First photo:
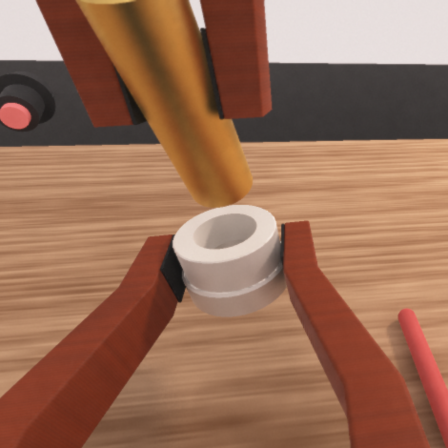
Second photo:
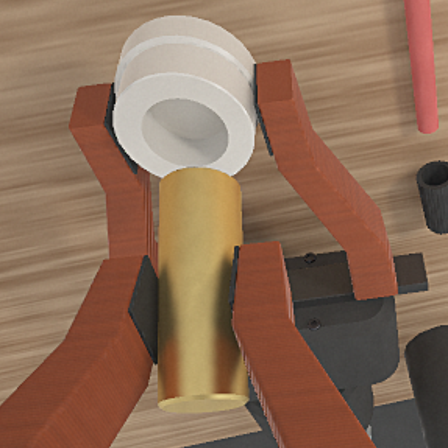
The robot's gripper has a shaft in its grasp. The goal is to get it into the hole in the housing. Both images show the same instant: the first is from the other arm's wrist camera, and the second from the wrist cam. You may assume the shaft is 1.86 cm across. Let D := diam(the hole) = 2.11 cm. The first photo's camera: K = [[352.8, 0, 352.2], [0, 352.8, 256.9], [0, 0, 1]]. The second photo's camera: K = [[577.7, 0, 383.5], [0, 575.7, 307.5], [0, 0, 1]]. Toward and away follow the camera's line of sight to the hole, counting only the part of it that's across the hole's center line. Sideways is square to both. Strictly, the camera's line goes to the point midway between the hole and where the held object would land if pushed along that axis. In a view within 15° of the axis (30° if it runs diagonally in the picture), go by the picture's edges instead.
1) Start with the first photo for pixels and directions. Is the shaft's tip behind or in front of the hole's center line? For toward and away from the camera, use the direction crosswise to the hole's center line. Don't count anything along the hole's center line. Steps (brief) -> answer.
The first photo: leading end at (222,186), hole at (225,230)
The second photo: leading end at (200,185), hole at (185,134)
Let g be the gap along the axis, d the offset away from the first photo's camera, and s the offset to the right in the first photo
s ≈ 3.3 mm
In the first photo it looks 12.9 mm out along the axis: 0.85 g + 0.52 d - 0.01 s = 12.9
In the second photo it looks 11.0 mm out along the axis: 0.62 g - 0.58 d - 0.52 s = 11.0
Solving: g = 17.3 mm, d = -3.4 mm
Final answer: In front
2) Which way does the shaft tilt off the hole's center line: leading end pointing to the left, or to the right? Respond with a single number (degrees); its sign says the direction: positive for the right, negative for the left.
6
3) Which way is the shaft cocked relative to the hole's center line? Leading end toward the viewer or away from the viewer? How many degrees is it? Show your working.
If it were straight, the shaft would be seen about 65° from end-on
It's seen about 48° from end-on
Its tail end leans 65 - 48 = 17° toward the viewer, so its leading end points away from the viewer
Final answer: 17° away
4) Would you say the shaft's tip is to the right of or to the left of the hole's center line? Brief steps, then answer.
Leading end at (222,186), hole at (225,230)
Gap along the axis ≈ 17.3 mm
Pushed straight in, it lands at (237,232)
Its miss has a component of 10.3 px to the right
Scale that way ≈ 3.09 px/mm
Offset = 10.3 / 3.09 = 3.3 mm
Final answer: Right
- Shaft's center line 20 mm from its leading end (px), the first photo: (197,131)
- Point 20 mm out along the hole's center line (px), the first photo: (207,176)
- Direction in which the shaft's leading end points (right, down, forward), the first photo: [0.02, 0.54, 0.84]
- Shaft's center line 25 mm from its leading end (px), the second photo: (202,282)
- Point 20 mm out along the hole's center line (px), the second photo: (178,188)
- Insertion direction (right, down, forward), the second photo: [-0.12, -0.81, 0.58]
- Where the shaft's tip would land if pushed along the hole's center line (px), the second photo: (205,139)
